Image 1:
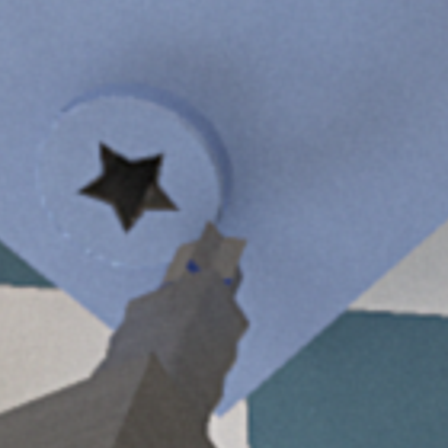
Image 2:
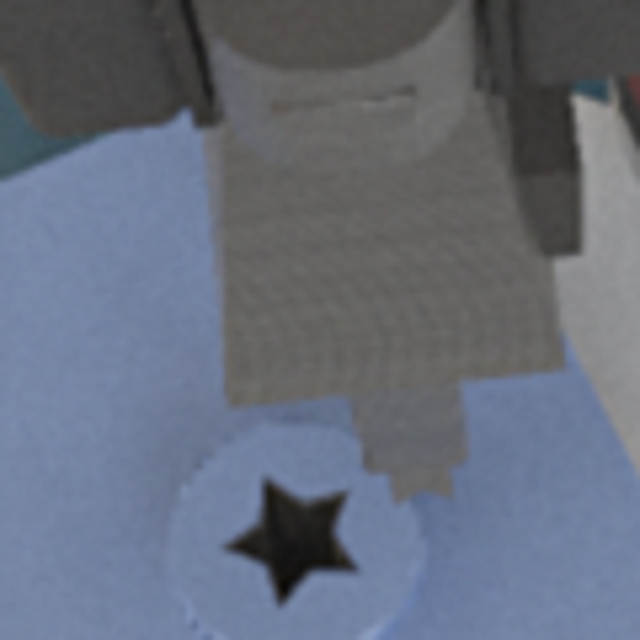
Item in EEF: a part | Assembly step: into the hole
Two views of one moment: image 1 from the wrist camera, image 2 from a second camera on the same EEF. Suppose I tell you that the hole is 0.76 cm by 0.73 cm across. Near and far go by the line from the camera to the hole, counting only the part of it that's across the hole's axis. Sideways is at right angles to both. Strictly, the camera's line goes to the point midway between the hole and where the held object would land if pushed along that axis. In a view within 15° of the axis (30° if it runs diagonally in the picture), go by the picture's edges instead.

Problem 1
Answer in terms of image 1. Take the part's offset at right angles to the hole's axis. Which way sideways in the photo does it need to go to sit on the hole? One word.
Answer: left
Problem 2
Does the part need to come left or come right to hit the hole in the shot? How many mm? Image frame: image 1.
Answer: Left, 9 mm
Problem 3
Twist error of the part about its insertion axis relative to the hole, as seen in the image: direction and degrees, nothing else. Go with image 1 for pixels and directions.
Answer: clockwise 19°
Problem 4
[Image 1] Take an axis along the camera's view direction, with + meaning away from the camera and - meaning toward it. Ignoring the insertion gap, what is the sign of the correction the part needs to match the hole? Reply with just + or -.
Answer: -
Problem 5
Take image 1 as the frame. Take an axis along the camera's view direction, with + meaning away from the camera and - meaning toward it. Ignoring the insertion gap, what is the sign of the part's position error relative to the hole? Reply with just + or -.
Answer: +
